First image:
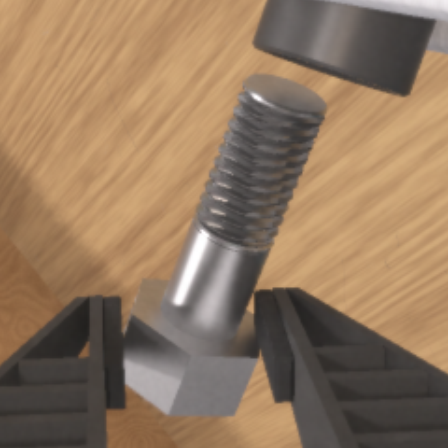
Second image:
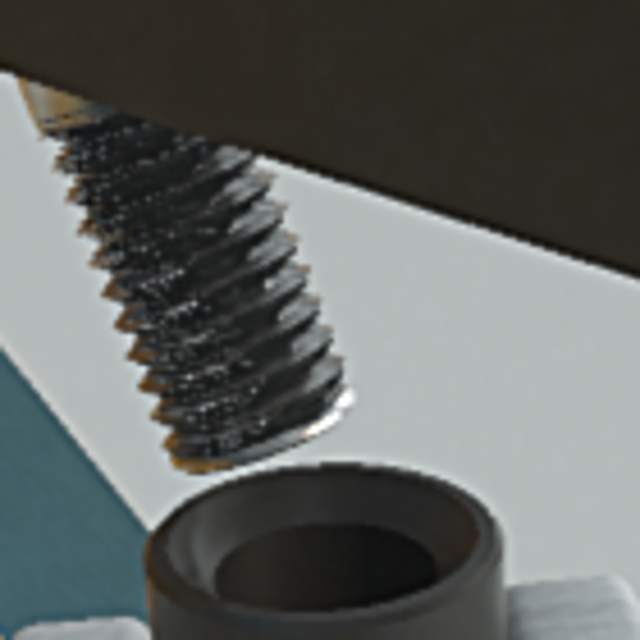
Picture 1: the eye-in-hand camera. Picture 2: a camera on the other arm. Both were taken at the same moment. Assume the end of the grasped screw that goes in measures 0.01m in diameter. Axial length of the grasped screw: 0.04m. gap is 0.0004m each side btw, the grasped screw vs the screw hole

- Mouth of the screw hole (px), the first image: [328, 72]
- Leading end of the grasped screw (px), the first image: [286, 92]
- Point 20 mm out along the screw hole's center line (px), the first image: [266, 250]
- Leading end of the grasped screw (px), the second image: [264, 434]
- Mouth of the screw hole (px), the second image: [322, 536]
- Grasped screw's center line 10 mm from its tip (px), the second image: [191, 243]
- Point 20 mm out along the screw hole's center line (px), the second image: [300, 125]
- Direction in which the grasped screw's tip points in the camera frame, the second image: [0.35, 0.88, 0.31]
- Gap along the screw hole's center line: 3 mm
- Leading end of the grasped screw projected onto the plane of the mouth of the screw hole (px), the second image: [269, 495]
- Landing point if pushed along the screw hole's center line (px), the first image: [297, 63]

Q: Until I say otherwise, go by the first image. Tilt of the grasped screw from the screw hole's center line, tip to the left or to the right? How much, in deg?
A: Right, 2°

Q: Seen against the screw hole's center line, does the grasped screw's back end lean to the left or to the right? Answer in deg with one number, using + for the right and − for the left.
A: -2

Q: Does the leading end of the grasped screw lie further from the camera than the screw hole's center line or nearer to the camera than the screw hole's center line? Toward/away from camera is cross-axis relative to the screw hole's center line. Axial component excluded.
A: Further

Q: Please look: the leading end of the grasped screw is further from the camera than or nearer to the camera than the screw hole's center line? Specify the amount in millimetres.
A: Further, 4 mm

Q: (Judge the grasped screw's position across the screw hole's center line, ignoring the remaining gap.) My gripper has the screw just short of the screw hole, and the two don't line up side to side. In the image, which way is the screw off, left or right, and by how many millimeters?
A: Left, 4 mm

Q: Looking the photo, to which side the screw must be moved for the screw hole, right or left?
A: Right

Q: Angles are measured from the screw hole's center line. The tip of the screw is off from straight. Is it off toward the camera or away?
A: toward

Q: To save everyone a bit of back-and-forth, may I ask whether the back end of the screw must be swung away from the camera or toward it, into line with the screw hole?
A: Toward
